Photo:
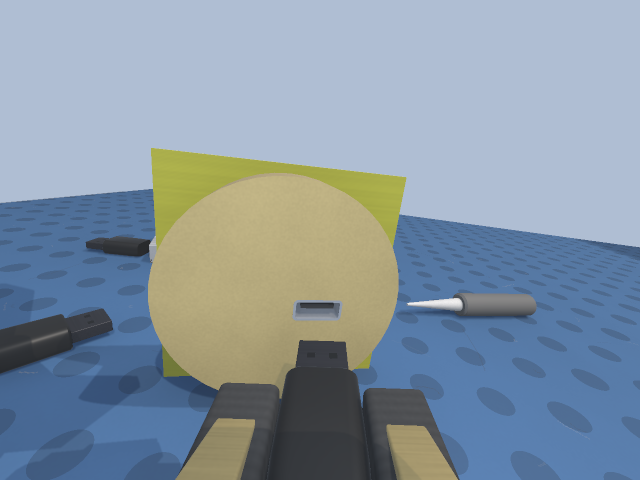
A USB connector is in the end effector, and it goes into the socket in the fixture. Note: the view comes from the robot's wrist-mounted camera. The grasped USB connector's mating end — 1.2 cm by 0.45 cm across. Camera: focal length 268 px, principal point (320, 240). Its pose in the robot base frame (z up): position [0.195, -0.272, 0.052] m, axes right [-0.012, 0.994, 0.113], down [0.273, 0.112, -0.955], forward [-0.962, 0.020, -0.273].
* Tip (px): (322, 347)
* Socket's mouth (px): (317, 310)
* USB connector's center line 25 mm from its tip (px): (319, 443)
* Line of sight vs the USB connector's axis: 38°
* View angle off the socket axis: 33°
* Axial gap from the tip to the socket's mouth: 8.7 mm
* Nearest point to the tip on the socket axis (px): (323, 328)
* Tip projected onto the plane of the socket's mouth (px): (316, 327)
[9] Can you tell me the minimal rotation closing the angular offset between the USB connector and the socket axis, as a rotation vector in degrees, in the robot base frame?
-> [0, 0, 12]
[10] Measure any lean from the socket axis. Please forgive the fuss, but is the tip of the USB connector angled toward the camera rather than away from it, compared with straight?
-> No
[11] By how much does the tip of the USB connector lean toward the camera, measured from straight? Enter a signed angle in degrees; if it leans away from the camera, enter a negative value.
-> -4°
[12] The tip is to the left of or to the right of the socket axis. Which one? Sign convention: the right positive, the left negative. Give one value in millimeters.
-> -1.7
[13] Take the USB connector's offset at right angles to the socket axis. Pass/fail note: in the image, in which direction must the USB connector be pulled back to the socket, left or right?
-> Right
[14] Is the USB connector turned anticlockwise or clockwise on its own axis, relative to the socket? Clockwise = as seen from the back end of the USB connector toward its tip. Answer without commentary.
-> Anticlockwise
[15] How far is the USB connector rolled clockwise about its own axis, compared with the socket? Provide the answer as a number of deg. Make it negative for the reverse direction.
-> -5
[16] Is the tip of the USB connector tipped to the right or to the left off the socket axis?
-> Right
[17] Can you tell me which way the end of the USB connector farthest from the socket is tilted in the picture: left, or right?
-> Left
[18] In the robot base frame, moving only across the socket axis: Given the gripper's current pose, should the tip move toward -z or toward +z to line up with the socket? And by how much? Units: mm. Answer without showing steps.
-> +z, 5.7 mm
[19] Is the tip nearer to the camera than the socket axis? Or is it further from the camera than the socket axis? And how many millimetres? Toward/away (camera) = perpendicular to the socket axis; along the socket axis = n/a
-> Further, 5.5 mm
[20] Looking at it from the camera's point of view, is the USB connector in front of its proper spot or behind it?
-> behind
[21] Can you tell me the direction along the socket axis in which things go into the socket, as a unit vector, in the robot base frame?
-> [-0.98, -0.19, 0.00]
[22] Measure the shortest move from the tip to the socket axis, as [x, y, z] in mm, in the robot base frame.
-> [0.1, -0.4, 5.7]
